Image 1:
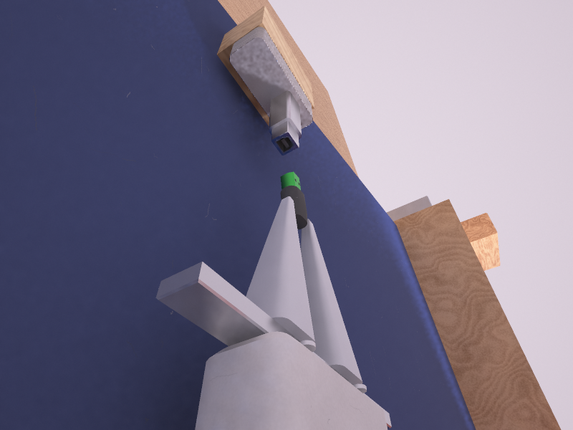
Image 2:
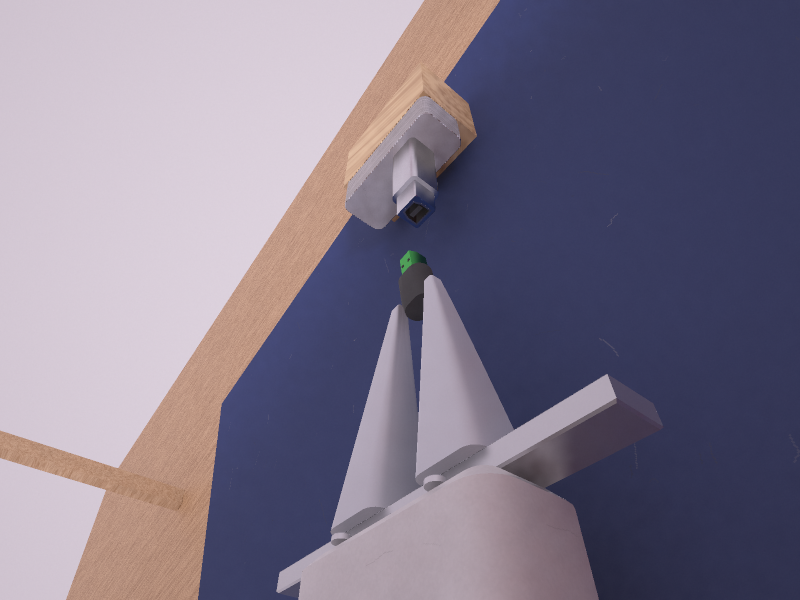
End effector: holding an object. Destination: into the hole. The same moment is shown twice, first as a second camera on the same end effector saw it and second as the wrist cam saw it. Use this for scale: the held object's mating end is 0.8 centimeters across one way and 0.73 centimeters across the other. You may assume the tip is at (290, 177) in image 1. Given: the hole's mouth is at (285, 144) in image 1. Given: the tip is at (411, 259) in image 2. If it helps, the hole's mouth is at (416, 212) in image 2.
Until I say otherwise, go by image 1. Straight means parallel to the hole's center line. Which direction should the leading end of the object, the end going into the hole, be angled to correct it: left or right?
right
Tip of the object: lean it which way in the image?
Right
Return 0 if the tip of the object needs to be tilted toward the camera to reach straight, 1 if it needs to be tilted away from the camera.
1
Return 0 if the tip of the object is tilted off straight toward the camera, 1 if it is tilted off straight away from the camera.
0
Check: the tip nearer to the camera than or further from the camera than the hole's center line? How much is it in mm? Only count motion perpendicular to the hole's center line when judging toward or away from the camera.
1.9 mm nearer
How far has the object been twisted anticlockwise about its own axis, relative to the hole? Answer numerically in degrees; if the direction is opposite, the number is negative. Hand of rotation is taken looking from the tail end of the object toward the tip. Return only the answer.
1
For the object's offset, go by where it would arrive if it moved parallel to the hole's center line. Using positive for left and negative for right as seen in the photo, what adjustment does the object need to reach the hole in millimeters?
+2.7 mm
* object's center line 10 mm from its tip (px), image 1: (292, 191)
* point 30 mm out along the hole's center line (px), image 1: (285, 173)
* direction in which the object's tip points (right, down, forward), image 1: [-0.08, -0.76, 0.65]
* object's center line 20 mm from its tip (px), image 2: (417, 289)
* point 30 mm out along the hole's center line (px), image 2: (418, 253)
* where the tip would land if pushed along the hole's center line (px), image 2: (410, 208)
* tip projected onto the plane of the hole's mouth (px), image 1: (289, 141)
